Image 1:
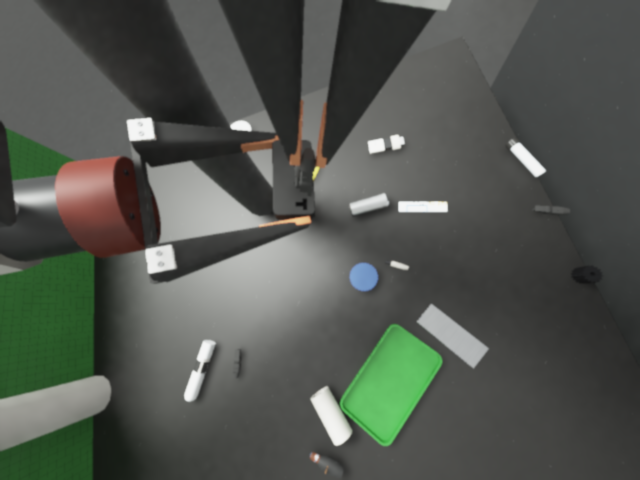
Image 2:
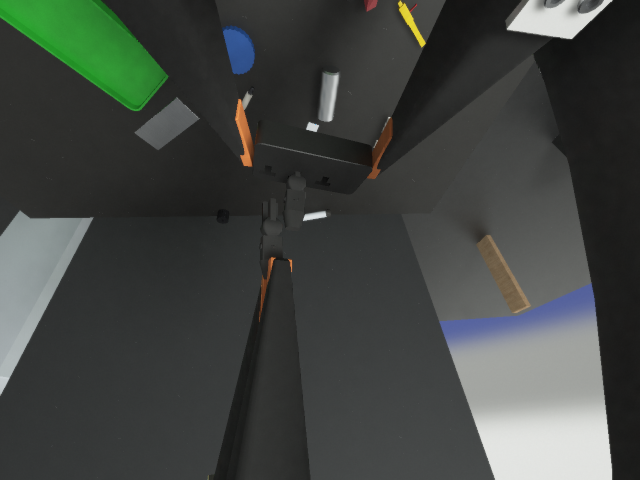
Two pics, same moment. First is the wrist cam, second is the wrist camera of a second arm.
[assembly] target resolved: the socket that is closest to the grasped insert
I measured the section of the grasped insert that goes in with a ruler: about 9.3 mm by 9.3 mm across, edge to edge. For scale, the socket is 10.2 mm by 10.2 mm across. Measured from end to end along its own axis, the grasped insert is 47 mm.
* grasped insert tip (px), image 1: [305, 190]
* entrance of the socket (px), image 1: [301, 204]
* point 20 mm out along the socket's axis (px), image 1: [302, 195]
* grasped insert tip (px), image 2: [271, 201]
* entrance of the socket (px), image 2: [267, 170]
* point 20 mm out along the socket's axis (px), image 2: [264, 199]
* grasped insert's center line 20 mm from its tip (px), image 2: [271, 232]
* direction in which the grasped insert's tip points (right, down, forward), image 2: [-0.06, -0.95, 0.29]
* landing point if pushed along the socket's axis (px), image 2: [274, 174]
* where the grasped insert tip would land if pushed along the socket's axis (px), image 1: [304, 199]
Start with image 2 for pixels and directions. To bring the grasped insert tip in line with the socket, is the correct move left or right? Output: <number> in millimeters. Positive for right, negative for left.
-4.2
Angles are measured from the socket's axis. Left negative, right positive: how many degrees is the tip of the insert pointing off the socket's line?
-6°
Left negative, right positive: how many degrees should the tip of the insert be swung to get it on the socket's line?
6°
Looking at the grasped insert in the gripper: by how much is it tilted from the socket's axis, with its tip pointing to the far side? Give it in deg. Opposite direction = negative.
0
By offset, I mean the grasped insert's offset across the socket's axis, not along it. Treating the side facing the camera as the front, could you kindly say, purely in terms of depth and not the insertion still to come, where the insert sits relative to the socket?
Behind it
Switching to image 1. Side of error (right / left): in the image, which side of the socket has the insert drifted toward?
Right
